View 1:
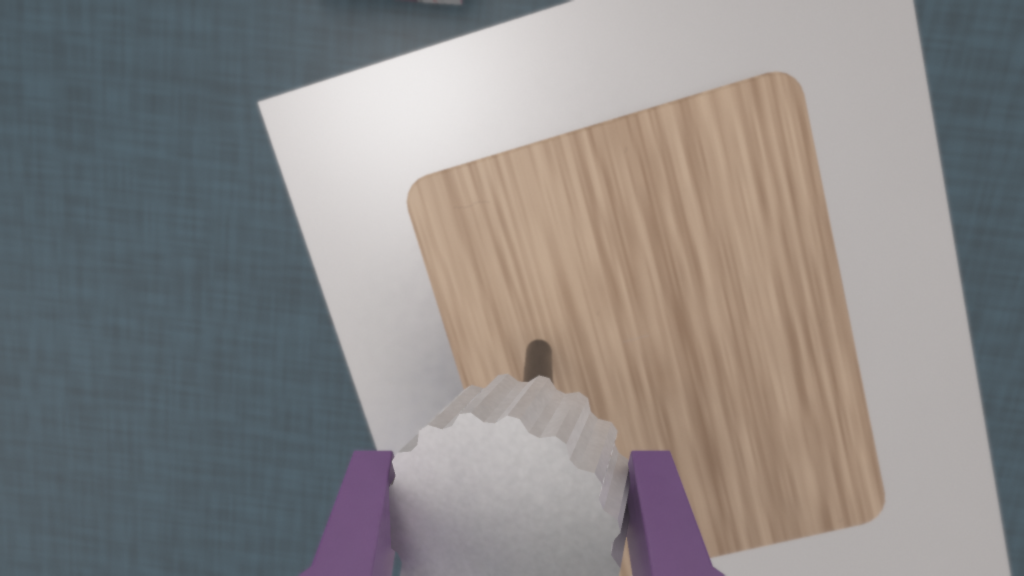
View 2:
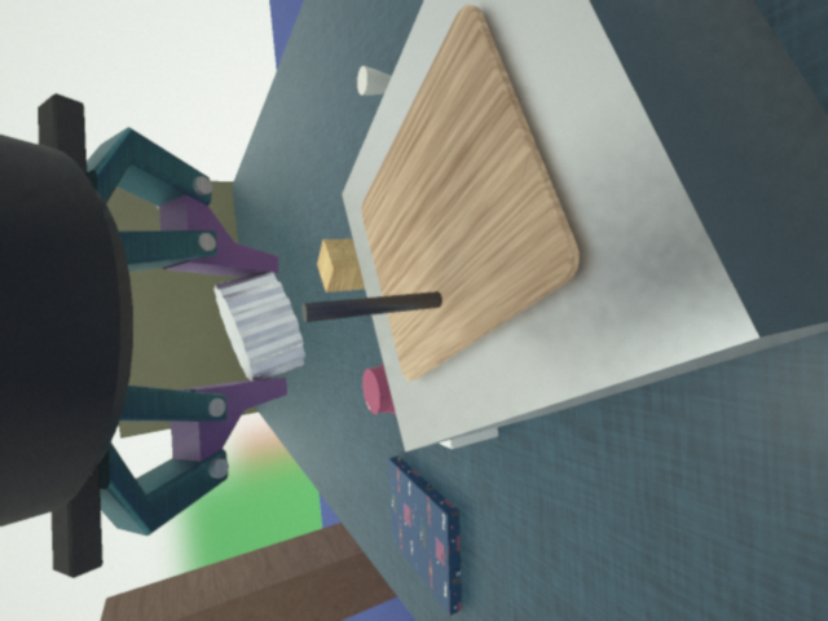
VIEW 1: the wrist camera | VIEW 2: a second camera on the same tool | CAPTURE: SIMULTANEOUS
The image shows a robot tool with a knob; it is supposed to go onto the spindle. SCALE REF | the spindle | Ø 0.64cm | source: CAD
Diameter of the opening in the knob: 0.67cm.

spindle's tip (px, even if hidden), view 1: (536, 439)
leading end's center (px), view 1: (526, 474)
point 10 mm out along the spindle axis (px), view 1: (535, 469)
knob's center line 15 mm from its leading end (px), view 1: (495, 530)
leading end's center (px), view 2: (284, 318)
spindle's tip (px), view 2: (304, 312)
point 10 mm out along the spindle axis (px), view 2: (272, 315)
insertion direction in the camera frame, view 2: [0.89, -0.10, 0.45]
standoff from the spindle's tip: 0.7 cm
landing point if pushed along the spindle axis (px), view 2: (306, 316)
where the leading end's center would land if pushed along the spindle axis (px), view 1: (527, 453)
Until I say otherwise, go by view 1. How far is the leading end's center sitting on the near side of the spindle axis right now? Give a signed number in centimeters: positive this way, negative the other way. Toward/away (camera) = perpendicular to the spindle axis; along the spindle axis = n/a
-0.2
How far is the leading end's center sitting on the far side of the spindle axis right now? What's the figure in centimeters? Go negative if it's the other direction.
0.2
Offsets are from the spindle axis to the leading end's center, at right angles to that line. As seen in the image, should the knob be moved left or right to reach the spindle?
Right
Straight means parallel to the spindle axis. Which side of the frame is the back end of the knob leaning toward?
Left
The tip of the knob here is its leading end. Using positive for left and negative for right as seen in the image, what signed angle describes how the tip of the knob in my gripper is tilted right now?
-13°
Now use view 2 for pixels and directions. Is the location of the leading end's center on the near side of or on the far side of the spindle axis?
near side
